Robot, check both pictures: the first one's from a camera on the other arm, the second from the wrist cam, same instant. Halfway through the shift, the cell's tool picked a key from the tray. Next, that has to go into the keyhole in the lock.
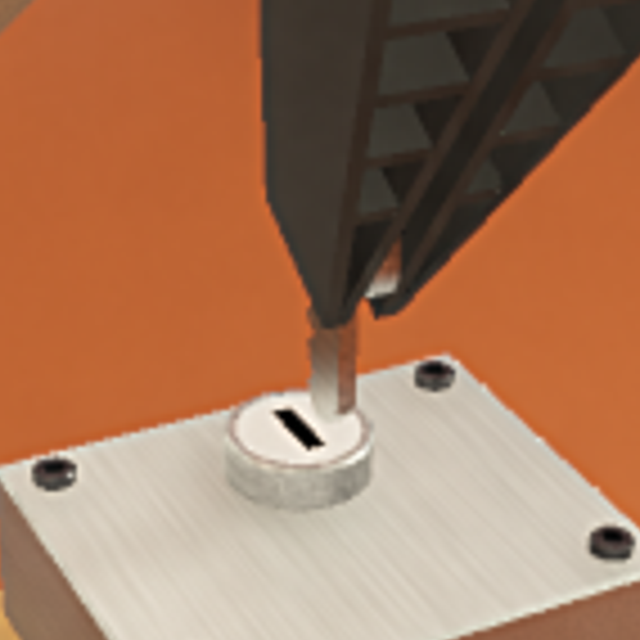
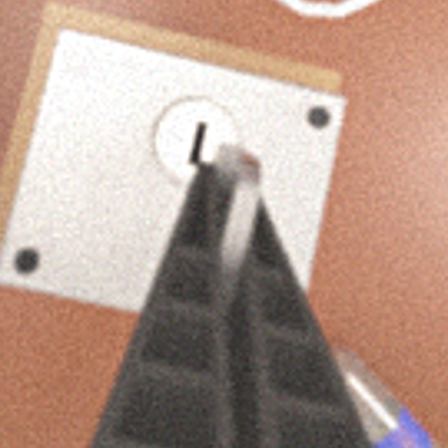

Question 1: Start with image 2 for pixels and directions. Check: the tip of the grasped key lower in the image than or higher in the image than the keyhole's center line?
Lower
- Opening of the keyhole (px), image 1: (298, 428)
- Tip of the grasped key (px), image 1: (328, 417)
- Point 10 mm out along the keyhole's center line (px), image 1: (300, 354)
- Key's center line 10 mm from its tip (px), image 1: (330, 339)
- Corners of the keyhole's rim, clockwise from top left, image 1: (270, 412), (291, 406), (327, 445), (306, 451)
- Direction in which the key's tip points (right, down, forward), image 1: [-0.03, 0.83, 0.56]
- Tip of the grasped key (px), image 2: (192, 185)
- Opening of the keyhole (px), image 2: (197, 143)
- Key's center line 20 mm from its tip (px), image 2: (208, 209)
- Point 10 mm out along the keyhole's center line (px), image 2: (205, 151)
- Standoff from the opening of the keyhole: 6 mm
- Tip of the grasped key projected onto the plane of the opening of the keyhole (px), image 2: (188, 179)
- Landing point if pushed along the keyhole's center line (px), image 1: (326, 460)
